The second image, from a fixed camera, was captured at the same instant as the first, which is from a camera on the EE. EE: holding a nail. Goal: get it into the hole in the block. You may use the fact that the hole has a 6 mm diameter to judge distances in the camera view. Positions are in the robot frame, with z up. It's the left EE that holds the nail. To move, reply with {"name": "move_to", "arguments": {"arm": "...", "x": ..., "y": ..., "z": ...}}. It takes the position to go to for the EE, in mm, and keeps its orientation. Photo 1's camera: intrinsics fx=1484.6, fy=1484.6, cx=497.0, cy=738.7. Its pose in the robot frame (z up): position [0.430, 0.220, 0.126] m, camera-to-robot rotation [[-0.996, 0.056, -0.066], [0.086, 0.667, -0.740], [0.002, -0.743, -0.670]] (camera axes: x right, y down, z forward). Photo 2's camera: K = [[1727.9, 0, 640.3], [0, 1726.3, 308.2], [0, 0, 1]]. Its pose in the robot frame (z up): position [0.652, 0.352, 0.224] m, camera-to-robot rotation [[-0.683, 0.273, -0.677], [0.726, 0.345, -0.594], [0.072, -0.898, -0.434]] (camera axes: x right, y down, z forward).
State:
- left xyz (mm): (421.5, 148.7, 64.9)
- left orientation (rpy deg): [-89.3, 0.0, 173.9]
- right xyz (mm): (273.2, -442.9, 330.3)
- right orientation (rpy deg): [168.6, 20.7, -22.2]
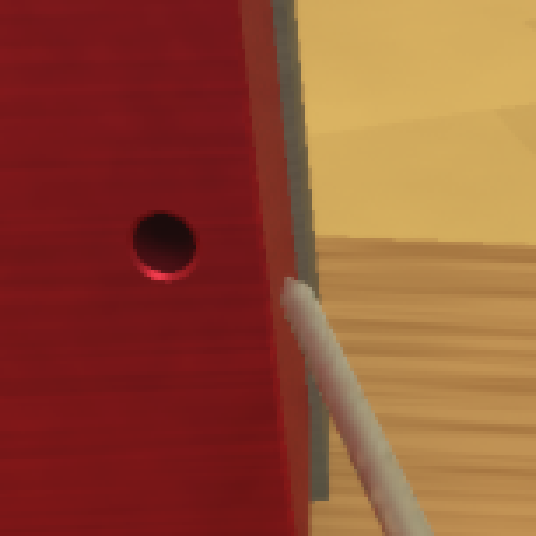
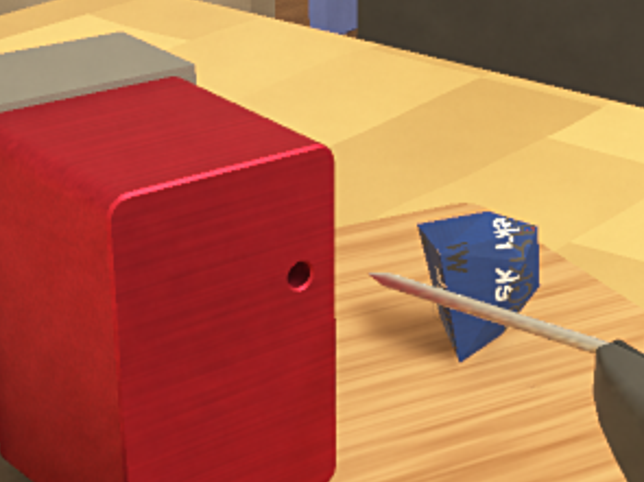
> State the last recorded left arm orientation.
[-89.3, 0.0, 173.9]

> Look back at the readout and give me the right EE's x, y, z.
(273.2, -442.9, 330.3)

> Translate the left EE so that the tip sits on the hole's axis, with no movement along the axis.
{"name": "move_to", "arguments": {"arm": "left", "x": 433.6, "y": 148.7, "z": 65.0}}
